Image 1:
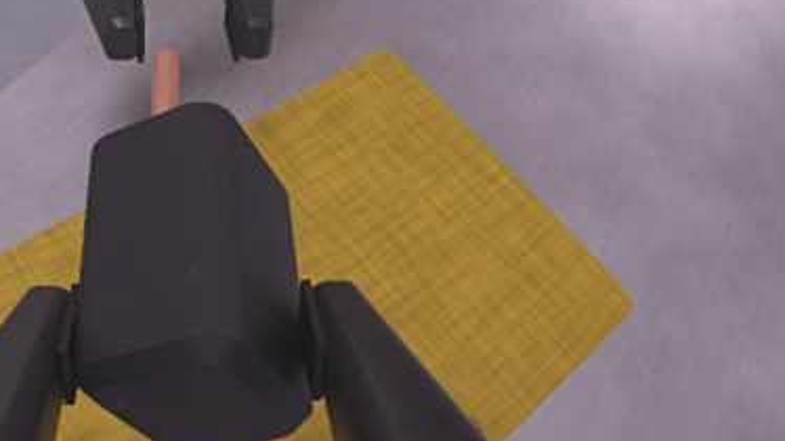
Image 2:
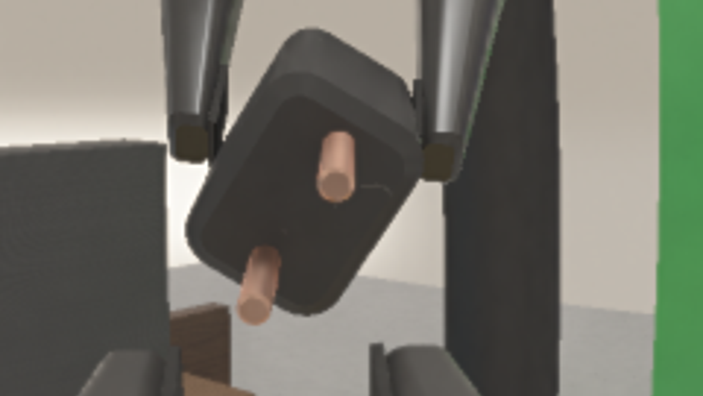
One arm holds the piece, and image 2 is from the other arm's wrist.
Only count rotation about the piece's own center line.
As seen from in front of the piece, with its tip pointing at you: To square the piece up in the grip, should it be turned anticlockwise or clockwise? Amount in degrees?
27.5° anticlockwise
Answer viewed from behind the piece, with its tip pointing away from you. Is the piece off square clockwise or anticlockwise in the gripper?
Anticlockwise
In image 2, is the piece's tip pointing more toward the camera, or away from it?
Toward
